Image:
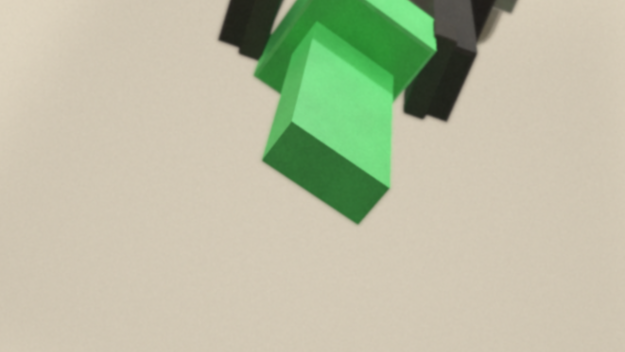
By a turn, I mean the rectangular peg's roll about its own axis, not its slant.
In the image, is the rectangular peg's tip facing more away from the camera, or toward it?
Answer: toward

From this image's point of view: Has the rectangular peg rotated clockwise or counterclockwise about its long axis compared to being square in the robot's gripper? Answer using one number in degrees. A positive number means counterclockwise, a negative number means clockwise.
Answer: -17
